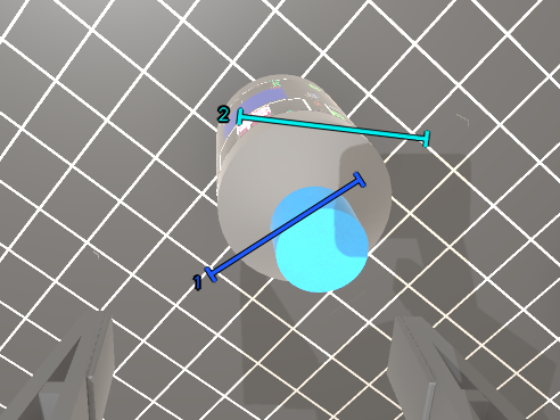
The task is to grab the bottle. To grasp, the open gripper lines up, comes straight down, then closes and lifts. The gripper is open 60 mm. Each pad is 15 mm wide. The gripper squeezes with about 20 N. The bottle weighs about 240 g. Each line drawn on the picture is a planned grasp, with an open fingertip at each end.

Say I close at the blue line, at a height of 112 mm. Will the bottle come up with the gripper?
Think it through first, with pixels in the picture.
Open fingertips: (210, 274) and (359, 179)
Way in: clear.
The fingers overlap it by 24 mm from their tips.
Width at the pads: 30 mm
Once gripped, the pads press on it about 25° from head-on.
Weight: about 240 g
Center of mass: (291, 172), 3 mm horizontally from the middle of where it's gripped
The pads can hold that.
Answer: Yes
